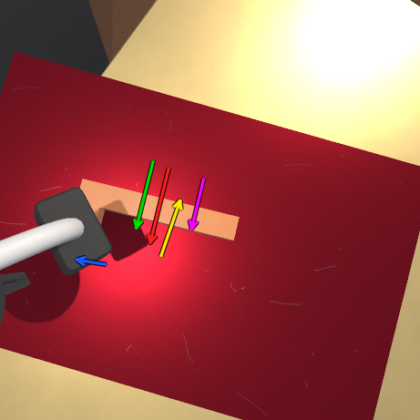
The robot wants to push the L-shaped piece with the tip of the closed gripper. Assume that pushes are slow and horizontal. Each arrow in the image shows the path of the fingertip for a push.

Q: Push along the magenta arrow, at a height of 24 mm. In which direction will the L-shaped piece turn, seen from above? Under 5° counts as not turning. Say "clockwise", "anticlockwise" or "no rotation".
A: clockwise
